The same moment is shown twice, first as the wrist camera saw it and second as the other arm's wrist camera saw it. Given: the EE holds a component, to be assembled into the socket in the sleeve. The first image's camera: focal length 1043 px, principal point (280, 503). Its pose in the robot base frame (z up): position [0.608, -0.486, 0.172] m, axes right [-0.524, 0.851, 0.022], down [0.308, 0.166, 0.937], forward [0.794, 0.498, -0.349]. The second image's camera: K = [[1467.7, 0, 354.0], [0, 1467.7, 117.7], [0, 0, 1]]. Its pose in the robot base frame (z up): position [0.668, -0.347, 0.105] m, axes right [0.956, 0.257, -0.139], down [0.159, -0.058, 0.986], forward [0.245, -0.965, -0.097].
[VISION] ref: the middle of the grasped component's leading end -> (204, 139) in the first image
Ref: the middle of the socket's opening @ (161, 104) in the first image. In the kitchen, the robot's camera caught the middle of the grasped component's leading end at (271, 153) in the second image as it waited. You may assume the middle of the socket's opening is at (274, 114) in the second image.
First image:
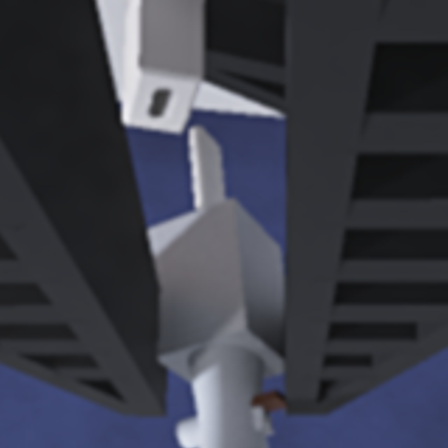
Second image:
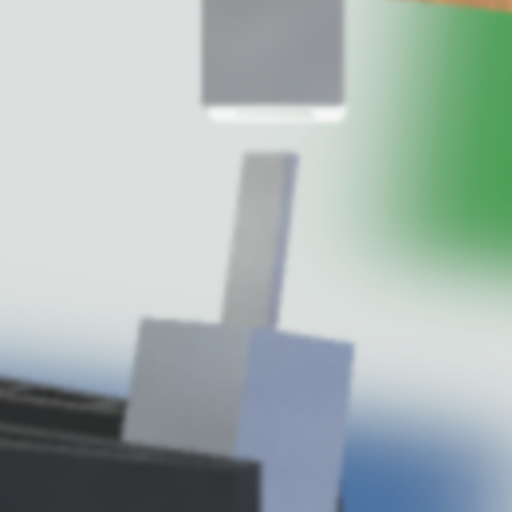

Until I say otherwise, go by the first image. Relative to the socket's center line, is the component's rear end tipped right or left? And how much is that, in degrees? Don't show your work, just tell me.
5.1° right
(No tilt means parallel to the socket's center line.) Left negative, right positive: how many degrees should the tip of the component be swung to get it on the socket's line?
5.1°
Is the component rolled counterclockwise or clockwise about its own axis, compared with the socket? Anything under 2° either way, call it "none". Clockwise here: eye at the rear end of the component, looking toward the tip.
Counterclockwise
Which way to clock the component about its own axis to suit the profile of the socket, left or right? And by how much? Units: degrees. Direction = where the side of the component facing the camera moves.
41.5° right
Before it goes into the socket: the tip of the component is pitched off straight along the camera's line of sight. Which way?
Away from the lens
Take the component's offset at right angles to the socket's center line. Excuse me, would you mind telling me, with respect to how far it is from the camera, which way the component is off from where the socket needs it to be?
Too far from the camera
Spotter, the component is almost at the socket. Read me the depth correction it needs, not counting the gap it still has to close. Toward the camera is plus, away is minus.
+0.9 mm
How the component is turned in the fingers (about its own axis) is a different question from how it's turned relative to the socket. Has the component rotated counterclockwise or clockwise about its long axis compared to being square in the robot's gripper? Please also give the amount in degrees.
25.1° counterclockwise
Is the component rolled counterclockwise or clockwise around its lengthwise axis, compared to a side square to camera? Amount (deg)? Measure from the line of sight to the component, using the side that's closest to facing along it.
25.6° counterclockwise
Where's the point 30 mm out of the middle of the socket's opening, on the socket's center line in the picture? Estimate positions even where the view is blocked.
(155, 379)
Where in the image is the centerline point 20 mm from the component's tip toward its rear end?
(221, 310)
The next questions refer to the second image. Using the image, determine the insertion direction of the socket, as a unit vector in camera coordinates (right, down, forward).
[0.00, -0.99, 0.12]
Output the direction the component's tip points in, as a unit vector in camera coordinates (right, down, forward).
[0.12, -0.98, 0.19]
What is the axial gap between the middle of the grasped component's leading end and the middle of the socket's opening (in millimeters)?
3.2
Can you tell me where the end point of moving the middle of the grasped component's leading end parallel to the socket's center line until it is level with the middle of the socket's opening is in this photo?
(271, 105)
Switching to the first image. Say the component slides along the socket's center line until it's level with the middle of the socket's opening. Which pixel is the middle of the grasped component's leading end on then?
(205, 111)
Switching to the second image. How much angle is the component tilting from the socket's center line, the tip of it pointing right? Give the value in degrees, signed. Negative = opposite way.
7.0
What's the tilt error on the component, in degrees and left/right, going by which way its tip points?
7.0° right
